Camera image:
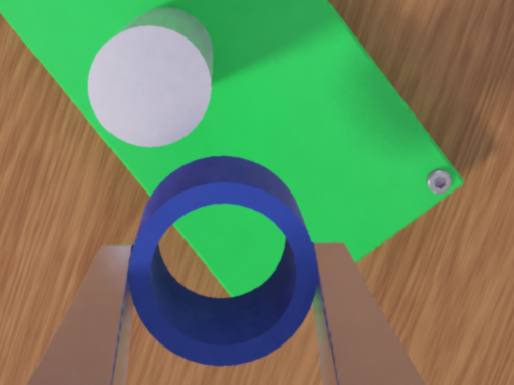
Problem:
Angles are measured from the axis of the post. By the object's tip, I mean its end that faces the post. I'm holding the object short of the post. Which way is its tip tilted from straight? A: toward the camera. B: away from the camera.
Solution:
B
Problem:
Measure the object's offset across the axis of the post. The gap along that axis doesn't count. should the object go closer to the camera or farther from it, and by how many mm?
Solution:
closer to the camera, 27.2 mm
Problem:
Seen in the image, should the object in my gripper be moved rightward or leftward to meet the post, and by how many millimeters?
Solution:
Leftward, 18.7 mm
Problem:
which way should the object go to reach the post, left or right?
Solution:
left
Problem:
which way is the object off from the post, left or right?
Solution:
right
